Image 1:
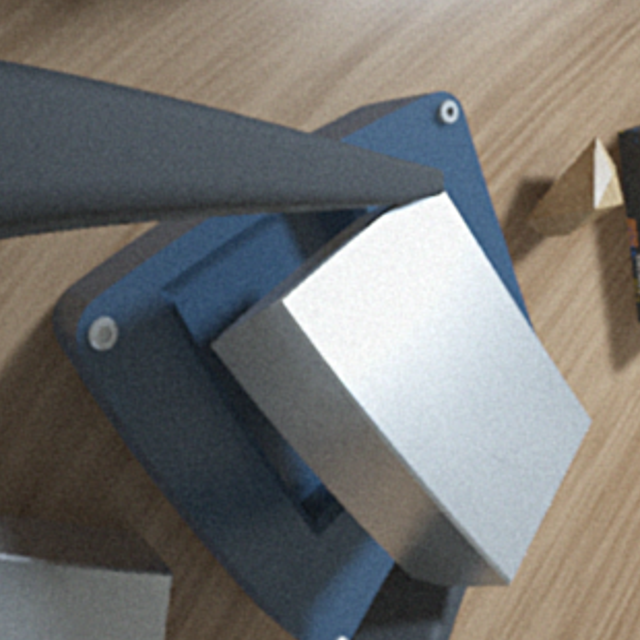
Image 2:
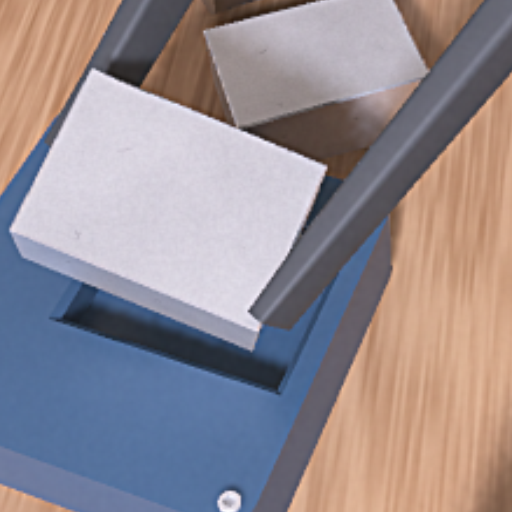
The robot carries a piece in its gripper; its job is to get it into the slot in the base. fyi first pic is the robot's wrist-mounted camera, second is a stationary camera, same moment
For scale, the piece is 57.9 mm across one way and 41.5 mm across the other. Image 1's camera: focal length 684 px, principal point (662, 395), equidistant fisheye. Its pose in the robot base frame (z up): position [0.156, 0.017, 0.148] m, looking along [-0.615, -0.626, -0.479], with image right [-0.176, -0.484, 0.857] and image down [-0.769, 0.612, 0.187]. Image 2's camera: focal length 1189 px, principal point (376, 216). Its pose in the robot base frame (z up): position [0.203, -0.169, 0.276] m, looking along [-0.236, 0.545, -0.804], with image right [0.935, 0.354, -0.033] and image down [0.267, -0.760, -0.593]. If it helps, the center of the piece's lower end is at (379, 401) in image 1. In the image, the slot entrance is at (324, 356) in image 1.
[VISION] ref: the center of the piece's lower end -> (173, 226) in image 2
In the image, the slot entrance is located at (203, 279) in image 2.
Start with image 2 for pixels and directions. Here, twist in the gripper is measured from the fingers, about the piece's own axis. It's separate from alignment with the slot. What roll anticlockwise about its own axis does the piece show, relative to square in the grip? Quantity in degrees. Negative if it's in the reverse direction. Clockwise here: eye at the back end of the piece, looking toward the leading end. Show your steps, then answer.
Across its leading end, its midline runs from (63, 181) to (282, 271)
Square in the fingers, that would run from (90, 146) to (258, 308)
So it's rolled about 22° anticlockwise
Final answer: 22

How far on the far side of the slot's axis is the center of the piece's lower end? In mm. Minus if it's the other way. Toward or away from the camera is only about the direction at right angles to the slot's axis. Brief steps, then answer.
Image 2: leading end at (173, 226), slot at (203, 279)
Image 1: leading end at (379, 401), slot at (324, 356)
Let g be the gap along the axis, d the offset away from image 2's camera, and s the offset to the right in image 2
s ≈ -3.4 mm
In image 2 it looks 14.1 mm out along the axis: 0.57 g + 0.82 d + 0.01 s = 14.1
In image 1 it looks 5.2 mm across the axis (down is positive): 1.0 d - 0.03 s = 5.2
Solving: g = 17.5 mm, d = 5.1 mm
Final answer: 5.1

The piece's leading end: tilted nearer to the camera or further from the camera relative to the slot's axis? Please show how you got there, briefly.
If it were straight, the piece would be seen about 38° from end-on
It's seen about 16° from end-on
Its back end leans 38 - 16 = 22° nearer to the camera, so its leading end points further from the camera
Final answer: Further

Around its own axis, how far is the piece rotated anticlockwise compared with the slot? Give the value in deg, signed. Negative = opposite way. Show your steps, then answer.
Across its leading end, its midline runs from (63, 181) to (282, 271)
Matched to the slot, that would run from (64, 179) to (282, 274)
So it's rolled about 1° anticlockwise
Final answer: 1
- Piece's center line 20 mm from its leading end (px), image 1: (450, 378)
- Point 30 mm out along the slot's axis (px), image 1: (415, 382)
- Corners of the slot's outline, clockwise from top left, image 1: (172, 292), (346, 177), (442, 403), (318, 526)
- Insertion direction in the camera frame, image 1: [-0.86, -0.19, 0.48]
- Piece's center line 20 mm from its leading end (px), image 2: (173, 201)
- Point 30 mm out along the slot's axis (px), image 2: (183, 207)
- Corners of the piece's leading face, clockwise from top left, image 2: (99, 109), (313, 198), (250, 348), (26, 256)
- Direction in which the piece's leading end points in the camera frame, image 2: [-0.16, 0.29, 0.95]
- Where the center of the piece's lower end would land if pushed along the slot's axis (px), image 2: (185, 267)
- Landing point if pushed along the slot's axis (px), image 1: (330, 384)

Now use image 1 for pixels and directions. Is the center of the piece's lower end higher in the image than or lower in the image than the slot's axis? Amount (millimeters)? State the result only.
Lower, 5.1 mm

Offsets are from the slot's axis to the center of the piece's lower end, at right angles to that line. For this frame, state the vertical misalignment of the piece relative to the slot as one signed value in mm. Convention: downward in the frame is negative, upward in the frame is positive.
-5.1 mm
